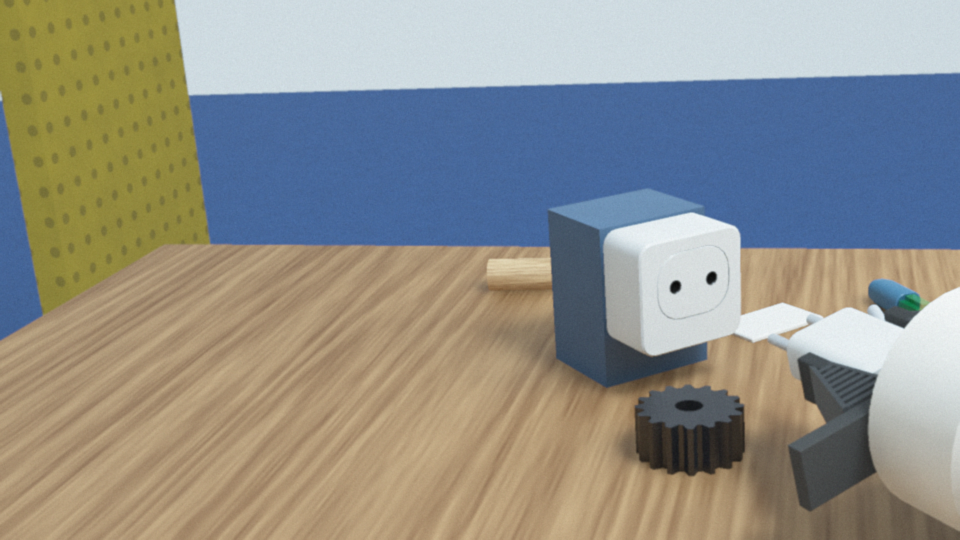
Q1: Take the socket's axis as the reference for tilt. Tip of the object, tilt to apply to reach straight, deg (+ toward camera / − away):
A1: 2°
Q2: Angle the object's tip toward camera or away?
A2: toward
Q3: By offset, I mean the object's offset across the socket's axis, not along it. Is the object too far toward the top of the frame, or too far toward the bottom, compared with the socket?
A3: Too far toward the bottom
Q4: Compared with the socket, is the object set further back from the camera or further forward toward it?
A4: Further back
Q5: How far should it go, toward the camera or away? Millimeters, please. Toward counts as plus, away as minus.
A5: +5.9 mm
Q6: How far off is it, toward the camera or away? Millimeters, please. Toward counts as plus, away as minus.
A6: -5.9 mm
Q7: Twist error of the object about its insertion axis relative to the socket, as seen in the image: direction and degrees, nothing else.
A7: counterclockwise 12°
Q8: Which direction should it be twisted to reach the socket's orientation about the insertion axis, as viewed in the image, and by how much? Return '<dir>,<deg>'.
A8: clockwise,12
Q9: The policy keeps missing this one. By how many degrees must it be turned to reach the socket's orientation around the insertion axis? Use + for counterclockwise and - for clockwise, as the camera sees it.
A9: -12°
